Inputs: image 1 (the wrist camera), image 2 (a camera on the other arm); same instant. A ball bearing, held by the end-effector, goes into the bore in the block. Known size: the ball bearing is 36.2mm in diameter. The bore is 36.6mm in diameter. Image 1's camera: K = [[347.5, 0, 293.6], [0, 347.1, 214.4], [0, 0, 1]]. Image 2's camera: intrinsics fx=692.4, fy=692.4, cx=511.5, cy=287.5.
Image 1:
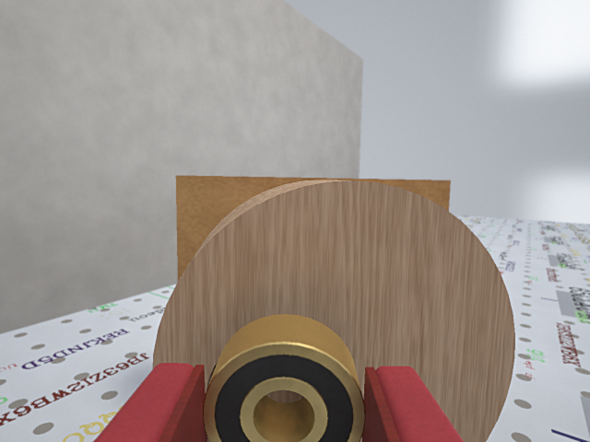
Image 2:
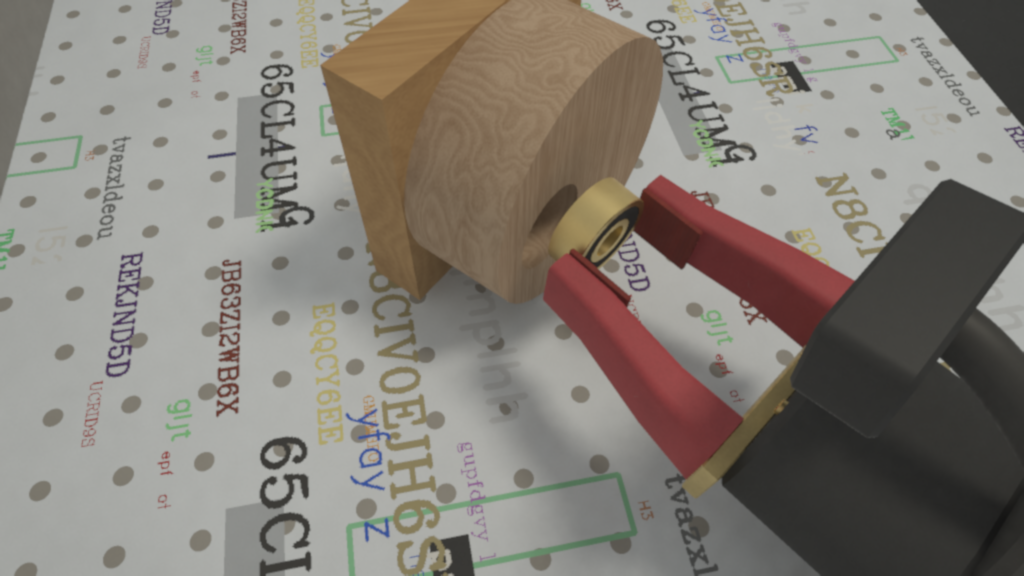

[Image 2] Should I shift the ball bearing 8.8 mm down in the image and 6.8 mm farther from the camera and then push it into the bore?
No. Tilt the ball bearing's tail end 9° up in the image, pivoting on its leading end. Then make that move, and guide it straight in.
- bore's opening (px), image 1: (270, 392)
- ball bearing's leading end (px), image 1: (285, 379)
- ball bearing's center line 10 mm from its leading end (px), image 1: (284, 407)
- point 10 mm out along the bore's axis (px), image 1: (272, 415)
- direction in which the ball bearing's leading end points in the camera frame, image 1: [0.01, -0.17, 0.98]
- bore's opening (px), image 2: (550, 227)
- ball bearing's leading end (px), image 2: (582, 218)
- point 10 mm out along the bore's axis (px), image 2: (572, 240)
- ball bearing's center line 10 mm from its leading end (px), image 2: (603, 235)
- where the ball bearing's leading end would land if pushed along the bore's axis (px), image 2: (557, 203)
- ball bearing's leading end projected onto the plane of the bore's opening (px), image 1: (281, 357)
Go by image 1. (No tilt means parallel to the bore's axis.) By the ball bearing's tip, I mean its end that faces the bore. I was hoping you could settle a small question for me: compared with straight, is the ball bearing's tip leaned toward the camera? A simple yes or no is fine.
Yes
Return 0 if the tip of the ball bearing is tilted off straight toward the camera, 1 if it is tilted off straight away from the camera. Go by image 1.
0
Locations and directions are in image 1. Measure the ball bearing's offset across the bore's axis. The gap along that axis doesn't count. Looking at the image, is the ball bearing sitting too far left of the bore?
No
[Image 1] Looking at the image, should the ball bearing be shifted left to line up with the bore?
Yes
